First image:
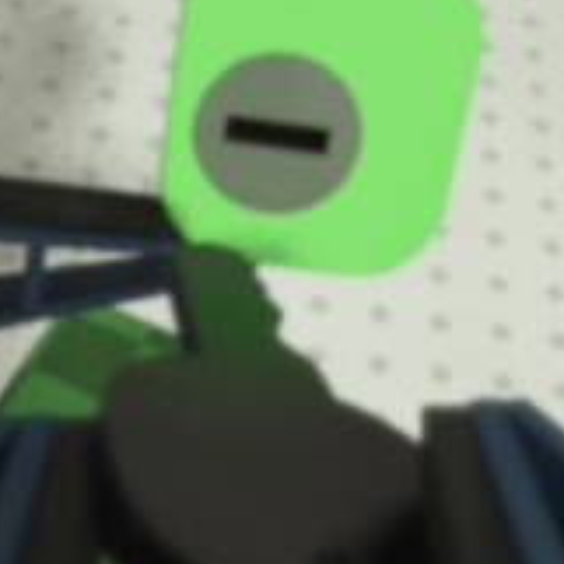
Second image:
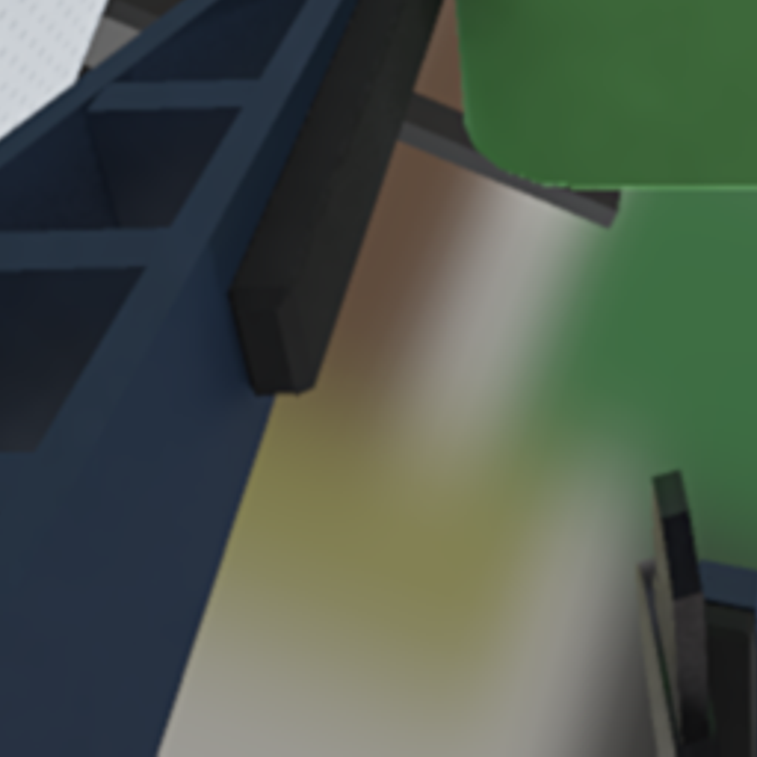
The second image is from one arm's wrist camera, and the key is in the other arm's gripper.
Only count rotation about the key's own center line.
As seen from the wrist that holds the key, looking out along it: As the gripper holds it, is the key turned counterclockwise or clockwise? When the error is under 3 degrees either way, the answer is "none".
Clockwise
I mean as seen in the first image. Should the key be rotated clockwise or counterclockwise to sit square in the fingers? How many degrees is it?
Counterclockwise, 26 degrees
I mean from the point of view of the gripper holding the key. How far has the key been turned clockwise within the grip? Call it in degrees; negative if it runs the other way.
26
